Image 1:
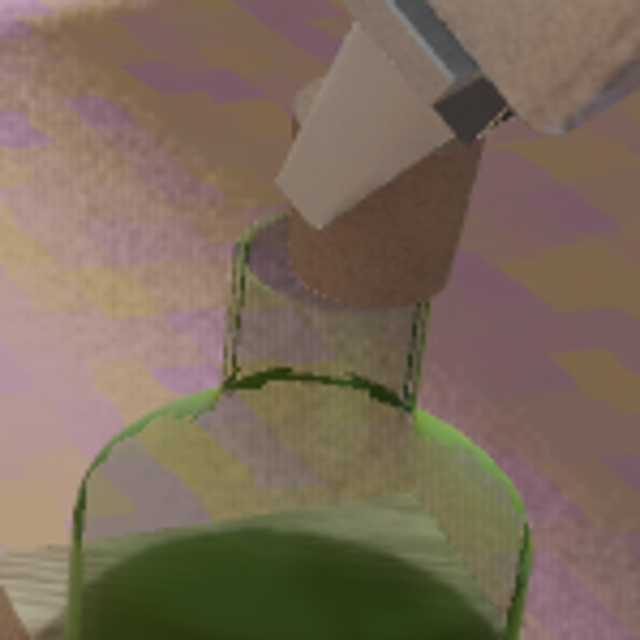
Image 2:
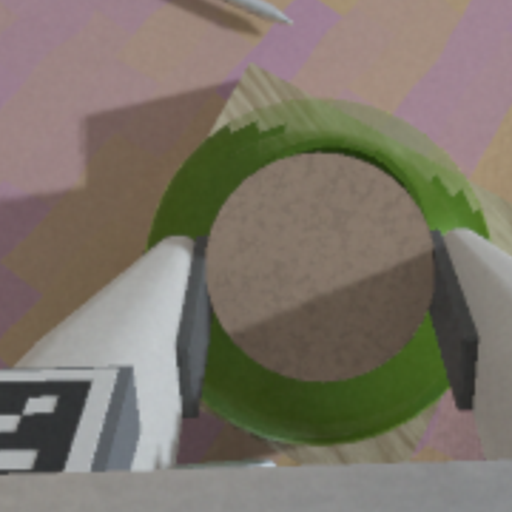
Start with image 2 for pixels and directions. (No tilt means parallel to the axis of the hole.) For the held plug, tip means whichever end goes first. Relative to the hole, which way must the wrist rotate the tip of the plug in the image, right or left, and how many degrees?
Right, 2 degrees
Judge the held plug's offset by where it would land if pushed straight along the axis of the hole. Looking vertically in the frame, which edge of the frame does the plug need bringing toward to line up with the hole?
The top edge
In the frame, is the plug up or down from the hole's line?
It's down from the line in the frame.
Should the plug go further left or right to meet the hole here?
right
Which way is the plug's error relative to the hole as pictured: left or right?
Left
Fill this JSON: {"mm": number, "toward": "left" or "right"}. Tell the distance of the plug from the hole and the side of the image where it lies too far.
{"mm": 3.3, "toward": "left"}
